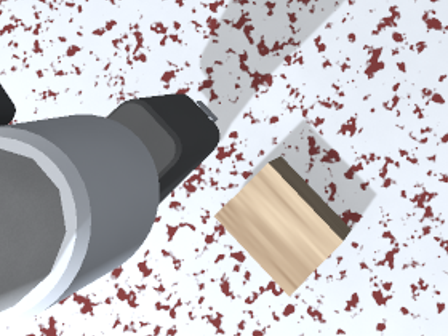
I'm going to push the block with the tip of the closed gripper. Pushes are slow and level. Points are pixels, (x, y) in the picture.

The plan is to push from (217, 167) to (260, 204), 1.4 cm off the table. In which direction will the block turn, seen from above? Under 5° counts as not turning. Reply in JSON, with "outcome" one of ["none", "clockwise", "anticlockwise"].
{"outcome": "none"}
